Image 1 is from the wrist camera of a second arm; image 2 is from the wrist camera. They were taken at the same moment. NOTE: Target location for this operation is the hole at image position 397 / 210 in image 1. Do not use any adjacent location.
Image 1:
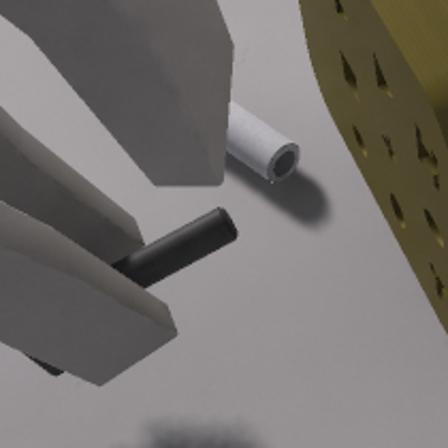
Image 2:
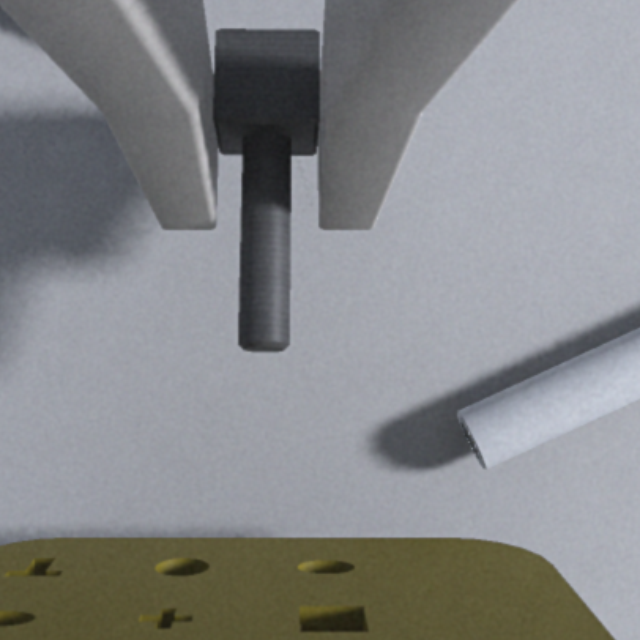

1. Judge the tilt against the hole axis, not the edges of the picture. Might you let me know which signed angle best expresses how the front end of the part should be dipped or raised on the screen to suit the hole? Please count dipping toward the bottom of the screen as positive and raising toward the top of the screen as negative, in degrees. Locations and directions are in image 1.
+8°
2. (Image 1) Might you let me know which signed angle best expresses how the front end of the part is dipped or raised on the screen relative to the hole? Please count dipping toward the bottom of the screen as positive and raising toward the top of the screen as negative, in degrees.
-8°
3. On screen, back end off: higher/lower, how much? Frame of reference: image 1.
Lower, 8°
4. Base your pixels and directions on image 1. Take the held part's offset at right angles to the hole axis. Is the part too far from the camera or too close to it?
Too far from the camera, by 4.7 mm.
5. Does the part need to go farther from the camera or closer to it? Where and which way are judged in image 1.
Closer to the camera, by 4.7 mm.
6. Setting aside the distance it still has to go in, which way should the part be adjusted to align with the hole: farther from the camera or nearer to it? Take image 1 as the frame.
Nearer
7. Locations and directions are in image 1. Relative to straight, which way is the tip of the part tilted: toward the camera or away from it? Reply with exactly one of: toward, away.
toward
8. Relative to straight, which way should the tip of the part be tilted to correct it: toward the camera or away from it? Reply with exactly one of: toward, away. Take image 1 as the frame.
away
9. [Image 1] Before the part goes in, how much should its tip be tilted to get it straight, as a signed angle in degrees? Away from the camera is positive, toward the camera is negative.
+11°
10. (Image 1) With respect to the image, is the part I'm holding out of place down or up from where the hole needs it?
up
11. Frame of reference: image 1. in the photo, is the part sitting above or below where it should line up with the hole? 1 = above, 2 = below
1
